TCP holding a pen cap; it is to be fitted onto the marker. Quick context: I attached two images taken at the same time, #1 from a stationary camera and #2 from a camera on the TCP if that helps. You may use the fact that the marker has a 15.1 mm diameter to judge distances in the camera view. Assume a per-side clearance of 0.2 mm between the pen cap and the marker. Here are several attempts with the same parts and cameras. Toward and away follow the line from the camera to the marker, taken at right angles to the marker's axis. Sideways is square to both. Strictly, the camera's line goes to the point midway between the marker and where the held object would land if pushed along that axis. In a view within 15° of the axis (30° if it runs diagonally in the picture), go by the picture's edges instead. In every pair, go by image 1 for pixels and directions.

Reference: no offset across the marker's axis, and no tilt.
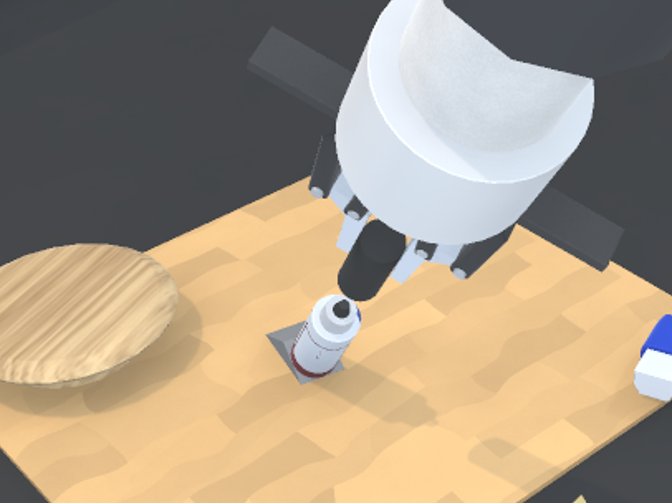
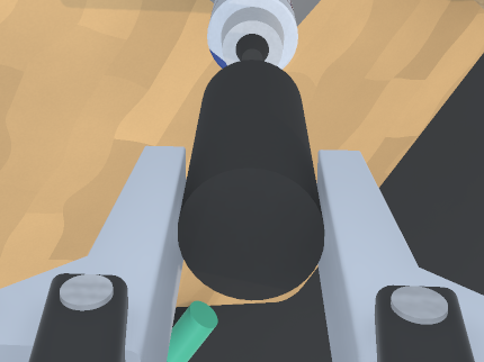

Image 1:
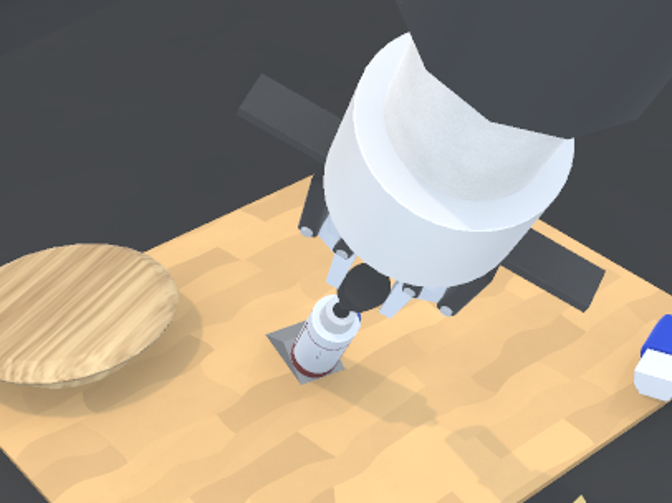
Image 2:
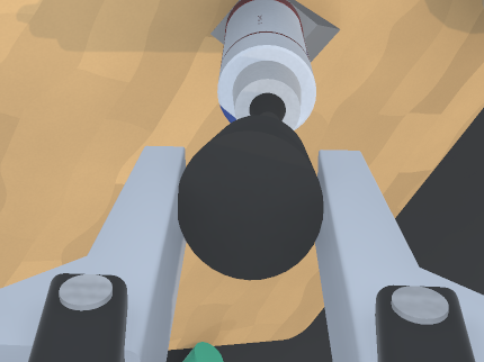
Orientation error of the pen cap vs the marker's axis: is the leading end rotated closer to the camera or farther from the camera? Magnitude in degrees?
18° farther
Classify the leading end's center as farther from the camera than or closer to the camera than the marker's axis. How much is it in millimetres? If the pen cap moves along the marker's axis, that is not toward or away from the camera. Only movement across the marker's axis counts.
2.4 mm farther

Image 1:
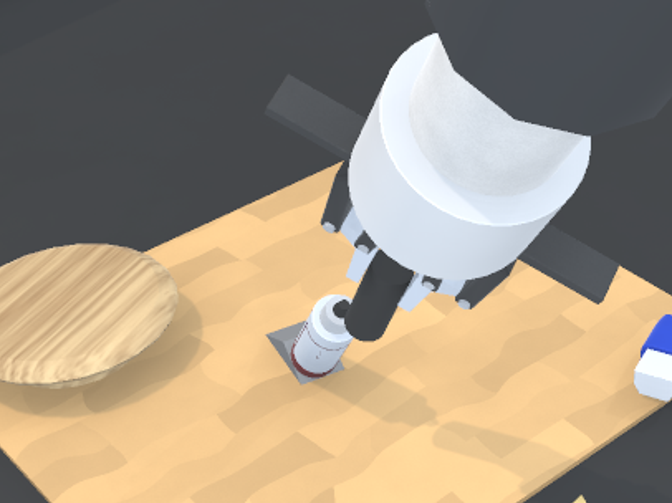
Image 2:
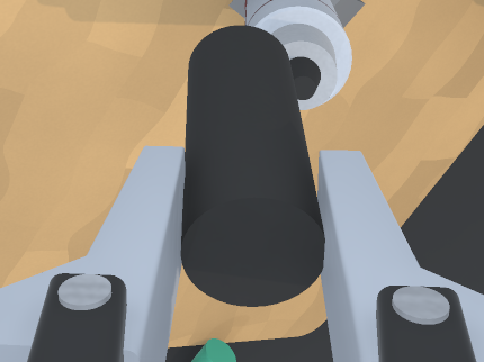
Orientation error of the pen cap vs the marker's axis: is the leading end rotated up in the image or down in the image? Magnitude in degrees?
13° down
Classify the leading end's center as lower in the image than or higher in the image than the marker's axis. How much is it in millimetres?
8.5 mm lower
